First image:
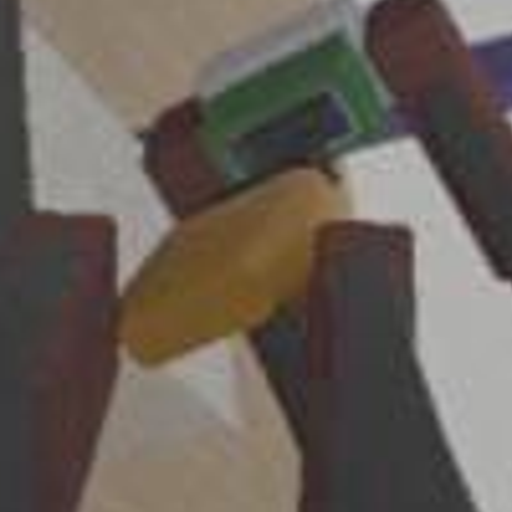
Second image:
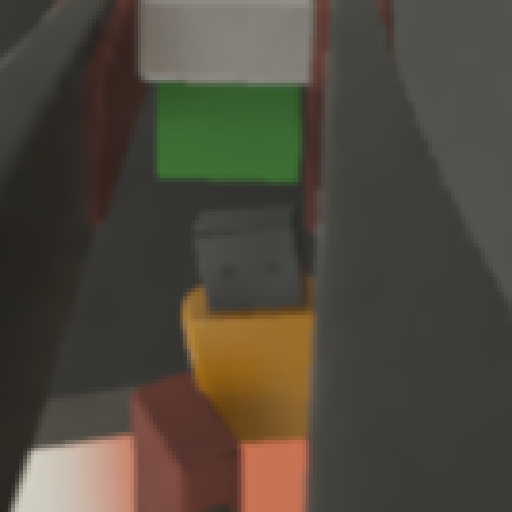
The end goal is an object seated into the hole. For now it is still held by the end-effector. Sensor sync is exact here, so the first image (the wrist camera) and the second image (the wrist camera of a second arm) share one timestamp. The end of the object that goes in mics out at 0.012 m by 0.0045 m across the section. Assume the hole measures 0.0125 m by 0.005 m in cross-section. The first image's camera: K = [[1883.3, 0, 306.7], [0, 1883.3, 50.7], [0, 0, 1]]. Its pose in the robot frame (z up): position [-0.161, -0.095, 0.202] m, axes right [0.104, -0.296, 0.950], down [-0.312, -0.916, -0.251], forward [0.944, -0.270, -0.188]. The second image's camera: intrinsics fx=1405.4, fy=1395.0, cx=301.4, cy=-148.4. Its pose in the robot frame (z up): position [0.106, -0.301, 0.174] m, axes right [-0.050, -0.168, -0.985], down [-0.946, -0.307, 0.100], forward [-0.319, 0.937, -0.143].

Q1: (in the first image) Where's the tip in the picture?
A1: (279, 185)
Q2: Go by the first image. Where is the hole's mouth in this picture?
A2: (289, 137)
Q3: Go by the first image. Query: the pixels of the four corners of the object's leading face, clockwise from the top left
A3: (218, 189), (321, 141), (342, 180), (239, 227)
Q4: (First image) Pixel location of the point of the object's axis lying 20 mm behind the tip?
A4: (231, 260)
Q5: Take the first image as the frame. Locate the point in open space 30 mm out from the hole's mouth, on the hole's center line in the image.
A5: (272, 253)
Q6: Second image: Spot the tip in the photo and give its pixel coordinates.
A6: (244, 219)
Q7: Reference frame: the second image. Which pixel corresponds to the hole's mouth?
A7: (231, 160)
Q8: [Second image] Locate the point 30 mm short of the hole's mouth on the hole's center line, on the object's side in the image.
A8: (231, 369)
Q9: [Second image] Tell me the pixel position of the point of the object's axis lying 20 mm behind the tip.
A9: (267, 348)
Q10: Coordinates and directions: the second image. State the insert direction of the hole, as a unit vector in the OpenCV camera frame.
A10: [0.02, -0.95, -0.31]
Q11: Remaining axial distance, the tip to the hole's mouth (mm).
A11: 7 mm
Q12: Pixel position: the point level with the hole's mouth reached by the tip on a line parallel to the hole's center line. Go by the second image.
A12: (245, 169)
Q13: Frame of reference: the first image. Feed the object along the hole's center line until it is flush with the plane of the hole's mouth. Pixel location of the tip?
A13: (283, 160)
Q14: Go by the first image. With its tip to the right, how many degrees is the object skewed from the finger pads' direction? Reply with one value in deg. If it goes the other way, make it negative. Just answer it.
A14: 9
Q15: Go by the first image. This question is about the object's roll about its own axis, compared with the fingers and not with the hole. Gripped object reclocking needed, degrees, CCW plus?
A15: -30°
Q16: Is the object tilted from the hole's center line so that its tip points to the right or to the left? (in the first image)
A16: right
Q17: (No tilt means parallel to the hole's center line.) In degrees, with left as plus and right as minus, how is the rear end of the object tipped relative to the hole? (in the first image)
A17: +9°
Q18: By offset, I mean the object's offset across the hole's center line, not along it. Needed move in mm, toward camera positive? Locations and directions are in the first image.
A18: 3 mm
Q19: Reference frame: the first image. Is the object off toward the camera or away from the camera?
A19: away from the camera
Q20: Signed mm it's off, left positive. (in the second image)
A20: -2 mm
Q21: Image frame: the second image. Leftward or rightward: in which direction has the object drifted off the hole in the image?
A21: Rightward
